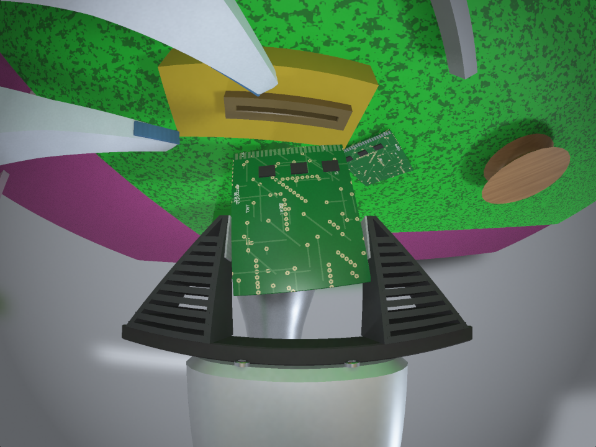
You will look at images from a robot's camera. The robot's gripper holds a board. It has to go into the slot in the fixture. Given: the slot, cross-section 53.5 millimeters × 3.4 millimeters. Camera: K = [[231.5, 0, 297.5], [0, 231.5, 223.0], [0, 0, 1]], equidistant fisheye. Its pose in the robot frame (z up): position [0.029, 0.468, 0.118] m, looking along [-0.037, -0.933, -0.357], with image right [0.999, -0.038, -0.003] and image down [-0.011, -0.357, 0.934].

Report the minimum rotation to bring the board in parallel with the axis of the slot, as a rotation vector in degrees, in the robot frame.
[-1, -6, 0]
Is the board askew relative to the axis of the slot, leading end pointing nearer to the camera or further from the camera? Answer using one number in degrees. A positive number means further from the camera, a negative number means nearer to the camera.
-0.1
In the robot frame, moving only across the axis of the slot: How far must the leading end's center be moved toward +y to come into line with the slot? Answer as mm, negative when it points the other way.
3
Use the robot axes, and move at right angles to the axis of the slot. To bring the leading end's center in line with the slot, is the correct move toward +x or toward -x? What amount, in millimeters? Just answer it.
1 mm -x
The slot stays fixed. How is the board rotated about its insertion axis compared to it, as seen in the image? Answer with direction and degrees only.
counterclockwise 9.4 degrees
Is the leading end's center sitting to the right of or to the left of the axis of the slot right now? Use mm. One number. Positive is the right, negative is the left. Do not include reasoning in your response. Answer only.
1
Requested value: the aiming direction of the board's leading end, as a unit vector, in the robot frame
[-0.11, 0.01, -0.99]
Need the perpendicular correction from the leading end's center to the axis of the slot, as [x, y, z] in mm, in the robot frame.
[-0.7, 2.8, 0.0]
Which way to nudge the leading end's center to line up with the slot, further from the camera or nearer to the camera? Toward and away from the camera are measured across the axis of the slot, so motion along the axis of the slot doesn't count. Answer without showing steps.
Nearer
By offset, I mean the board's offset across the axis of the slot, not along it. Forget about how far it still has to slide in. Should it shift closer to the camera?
Yes
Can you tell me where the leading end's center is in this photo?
(287, 148)
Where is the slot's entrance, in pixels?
(287, 112)
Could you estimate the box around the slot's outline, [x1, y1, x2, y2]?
[235, 106, 338, 121]
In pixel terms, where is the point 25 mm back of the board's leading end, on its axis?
(292, 195)
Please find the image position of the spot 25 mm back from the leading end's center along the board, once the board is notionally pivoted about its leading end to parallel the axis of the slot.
(286, 195)
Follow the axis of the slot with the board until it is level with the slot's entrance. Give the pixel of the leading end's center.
(289, 116)
